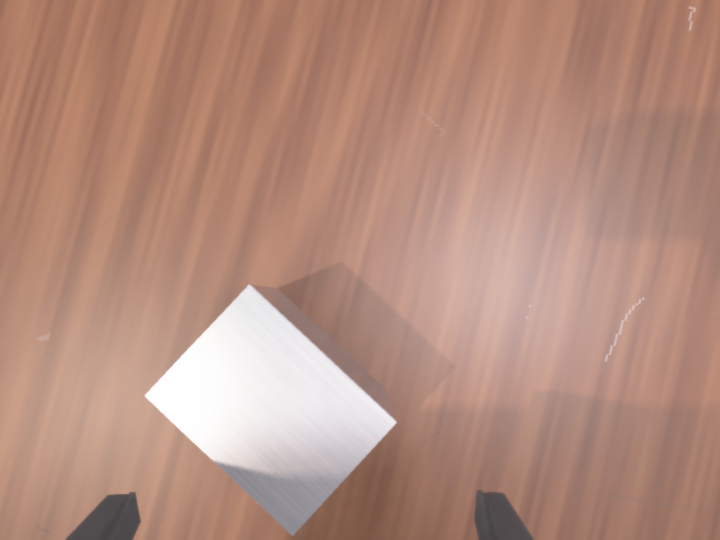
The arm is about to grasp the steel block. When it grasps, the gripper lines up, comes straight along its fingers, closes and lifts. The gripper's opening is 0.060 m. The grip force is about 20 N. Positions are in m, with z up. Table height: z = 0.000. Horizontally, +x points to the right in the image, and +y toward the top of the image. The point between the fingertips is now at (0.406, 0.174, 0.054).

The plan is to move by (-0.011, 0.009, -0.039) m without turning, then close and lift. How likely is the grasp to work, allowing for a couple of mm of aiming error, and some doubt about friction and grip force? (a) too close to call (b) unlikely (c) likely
a
